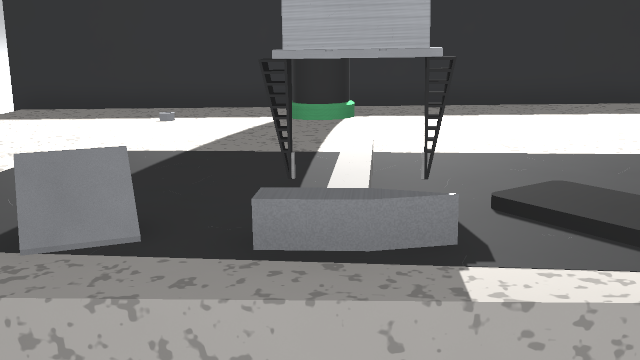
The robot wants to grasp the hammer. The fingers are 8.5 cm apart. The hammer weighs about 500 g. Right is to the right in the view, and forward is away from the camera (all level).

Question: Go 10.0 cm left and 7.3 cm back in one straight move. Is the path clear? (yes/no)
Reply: no
